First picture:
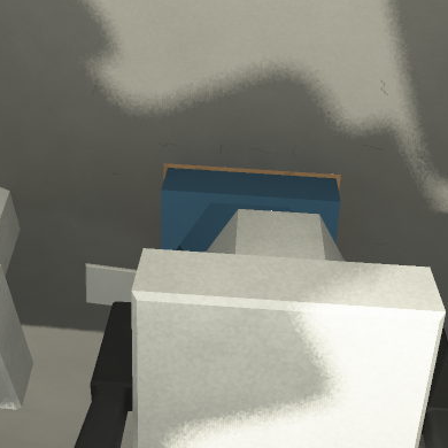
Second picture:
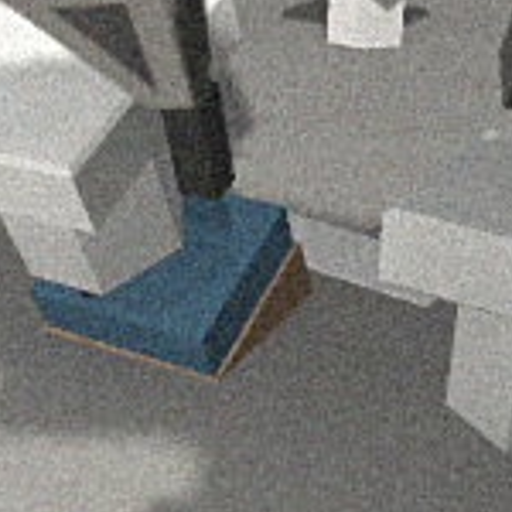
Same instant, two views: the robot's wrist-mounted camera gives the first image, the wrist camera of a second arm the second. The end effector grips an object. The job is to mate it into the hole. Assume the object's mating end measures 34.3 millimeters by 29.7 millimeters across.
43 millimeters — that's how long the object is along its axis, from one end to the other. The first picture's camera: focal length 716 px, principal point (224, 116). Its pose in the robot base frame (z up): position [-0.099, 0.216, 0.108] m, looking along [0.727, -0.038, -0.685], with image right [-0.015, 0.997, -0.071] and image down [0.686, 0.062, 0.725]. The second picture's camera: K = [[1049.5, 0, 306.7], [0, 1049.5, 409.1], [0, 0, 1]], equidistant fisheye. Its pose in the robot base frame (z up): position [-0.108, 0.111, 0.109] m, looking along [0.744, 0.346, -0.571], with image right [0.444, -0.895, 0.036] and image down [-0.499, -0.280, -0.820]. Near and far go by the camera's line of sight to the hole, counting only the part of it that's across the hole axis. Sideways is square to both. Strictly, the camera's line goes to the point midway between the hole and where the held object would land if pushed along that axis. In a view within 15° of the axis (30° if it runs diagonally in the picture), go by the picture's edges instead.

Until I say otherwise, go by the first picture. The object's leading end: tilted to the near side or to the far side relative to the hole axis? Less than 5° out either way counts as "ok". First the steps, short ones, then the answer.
Leading end at (273, 269)
30 mm back along its center line: (275, 367)
If it were straight, that would be at (274, 365)
The difference has a component of 1.7 px to the far side
At about 4.35 px/mm, that's 1.7 / 4.35 = 0.4 mm
Its tail end leans asin(0.4 / 30) = 1° that way, so its leading end points to the near side
Answer: ok
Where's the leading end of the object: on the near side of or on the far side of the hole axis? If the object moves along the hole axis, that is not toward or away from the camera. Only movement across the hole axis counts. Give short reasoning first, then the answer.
The first picture: leading end at (273, 269), hole at (246, 262)
The second picture: leading end at (107, 228), hole at (155, 248)
Let g be the gap along the axis, d the offset away from the first picture's camera, and s the offset to the right in the first picture
s ≈ 6.3 mm
In the first picture it looks 1.2 mm out along the axis: 0.56 g + 0.83 d - 0.03 s = 1.2
In the second picture it looks -7.4 mm across the axis (right is positive): 0.69 d - 0.73 s = -7.4
Solving: g = 8.5 mm, d = -4.1 mm
Answer: near side
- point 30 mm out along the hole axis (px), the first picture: (241, 350)
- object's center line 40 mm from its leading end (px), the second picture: (40, 66)
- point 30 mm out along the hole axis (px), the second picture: (113, 136)
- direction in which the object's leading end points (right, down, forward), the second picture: [0.15, 0.56, 0.82]
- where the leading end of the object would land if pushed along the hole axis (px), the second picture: (119, 257)
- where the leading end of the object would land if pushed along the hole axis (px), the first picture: (273, 248)
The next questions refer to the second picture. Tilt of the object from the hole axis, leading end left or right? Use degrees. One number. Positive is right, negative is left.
0
